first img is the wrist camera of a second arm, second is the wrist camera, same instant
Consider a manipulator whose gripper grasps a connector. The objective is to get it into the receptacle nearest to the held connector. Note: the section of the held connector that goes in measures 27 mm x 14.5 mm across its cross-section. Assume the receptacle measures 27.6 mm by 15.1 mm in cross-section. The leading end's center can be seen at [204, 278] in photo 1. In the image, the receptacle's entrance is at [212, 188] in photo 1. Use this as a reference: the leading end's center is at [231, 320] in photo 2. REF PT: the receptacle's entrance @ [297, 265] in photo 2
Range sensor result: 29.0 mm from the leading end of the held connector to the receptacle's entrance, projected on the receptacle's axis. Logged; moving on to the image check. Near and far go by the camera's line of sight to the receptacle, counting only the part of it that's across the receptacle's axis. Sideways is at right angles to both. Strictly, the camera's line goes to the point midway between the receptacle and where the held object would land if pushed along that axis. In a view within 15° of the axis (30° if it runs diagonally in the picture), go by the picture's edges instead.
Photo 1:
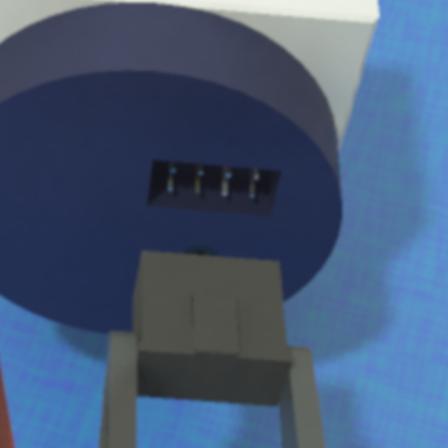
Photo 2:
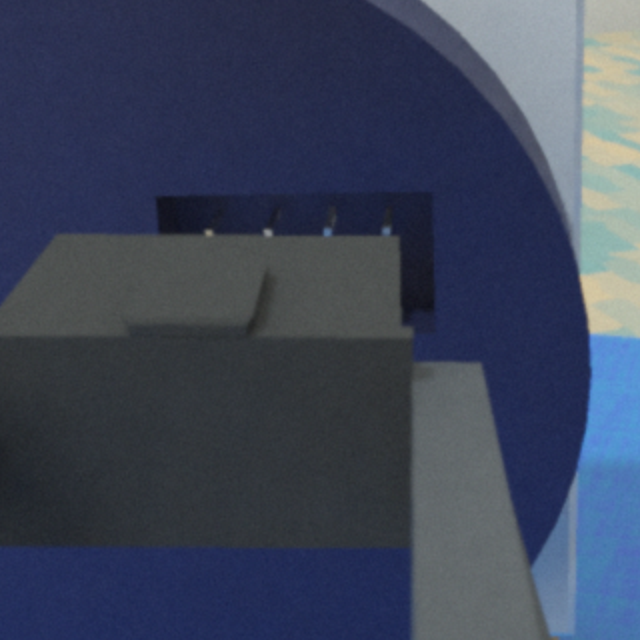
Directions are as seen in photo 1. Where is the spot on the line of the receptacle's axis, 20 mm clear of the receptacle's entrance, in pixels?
[212, 260]
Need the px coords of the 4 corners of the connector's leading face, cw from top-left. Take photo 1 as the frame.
[142, 249], [279, 260], [264, 305], [133, 295]
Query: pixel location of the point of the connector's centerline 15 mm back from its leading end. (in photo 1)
[207, 339]
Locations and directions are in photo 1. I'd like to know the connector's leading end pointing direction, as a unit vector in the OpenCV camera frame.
[0.03, -0.74, 0.67]
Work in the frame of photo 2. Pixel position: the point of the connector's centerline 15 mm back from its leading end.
[209, 390]
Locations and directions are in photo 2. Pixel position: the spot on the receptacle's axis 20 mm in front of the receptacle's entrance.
[273, 338]
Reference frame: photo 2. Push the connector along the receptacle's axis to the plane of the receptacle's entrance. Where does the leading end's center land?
[274, 217]
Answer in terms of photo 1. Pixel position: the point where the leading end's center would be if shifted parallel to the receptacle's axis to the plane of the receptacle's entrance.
[206, 172]
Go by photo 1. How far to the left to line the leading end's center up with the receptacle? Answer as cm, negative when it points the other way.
-0.1
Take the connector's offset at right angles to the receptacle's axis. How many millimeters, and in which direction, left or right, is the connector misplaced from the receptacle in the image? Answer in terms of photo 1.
1 mm, left
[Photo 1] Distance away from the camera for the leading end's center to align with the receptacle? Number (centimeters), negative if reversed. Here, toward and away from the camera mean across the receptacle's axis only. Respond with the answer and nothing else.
0.5
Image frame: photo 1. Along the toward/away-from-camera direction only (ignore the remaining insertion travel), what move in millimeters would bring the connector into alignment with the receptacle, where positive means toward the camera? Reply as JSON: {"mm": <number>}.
{"mm": -5}
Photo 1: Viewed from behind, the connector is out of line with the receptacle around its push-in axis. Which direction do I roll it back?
Counterclockwise
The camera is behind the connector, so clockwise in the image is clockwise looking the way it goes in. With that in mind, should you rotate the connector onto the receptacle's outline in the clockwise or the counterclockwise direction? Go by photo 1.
Rotate it in the counterclockwise direction.
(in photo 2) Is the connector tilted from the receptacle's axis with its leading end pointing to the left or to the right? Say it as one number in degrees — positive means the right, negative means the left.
-2
